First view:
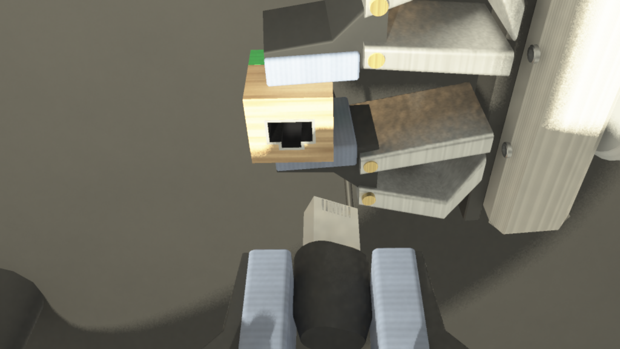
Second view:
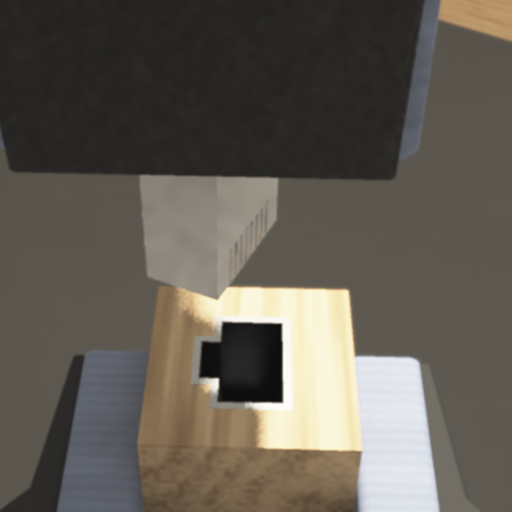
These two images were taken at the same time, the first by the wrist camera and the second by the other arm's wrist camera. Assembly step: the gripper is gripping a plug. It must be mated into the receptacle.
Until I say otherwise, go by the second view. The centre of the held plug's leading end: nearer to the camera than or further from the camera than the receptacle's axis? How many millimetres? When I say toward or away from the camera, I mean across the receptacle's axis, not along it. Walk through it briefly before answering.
The second view: tip at [214, 249], receptacle at [251, 360]
The first view: tip at [330, 209], receptacle at [290, 132]
Let g be the gap along the axis, d the offset away from the second view's camera, and s the offset to the right in the second view
s ≈ -3.7 mm
In the second view it looks 9.5 mm out along the axis: 0.67 g + 0.74 d + 0.02 s = 9.5
In the first view it looks 11.1 mm across the axis (right is positive): -0.99 d - 0.13 s = 11.1
Solving: g = 26.1 mm, d = -10.7 mm
Answer: Nearer, 10.7 mm
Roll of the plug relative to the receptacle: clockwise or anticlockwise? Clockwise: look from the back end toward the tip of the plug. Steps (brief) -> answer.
Across its tip, its midline runs from [169, 234] to [260, 264]
Matched to the receptacle, that would run from [163, 248] to [264, 250]
So it's rolled about 24° clockwise
Answer: Clockwise
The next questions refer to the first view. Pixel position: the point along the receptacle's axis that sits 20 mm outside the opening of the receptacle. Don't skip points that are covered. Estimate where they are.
[287, 183]
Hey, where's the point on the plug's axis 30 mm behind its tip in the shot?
[332, 317]
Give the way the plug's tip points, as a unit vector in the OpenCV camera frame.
[0.02, -0.70, 0.71]
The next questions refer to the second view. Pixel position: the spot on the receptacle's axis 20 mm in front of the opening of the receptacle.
[254, 224]
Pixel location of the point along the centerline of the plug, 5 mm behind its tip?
[213, 204]
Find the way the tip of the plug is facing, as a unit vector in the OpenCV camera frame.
[0.00, 0.78, 0.63]
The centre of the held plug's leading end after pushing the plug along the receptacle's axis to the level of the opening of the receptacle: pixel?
[216, 437]
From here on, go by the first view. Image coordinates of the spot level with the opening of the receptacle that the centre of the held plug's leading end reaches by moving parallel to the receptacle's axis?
[329, 140]
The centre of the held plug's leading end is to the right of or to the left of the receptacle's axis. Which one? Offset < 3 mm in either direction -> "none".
Right
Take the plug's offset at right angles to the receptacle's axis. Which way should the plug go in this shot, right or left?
It should go left.
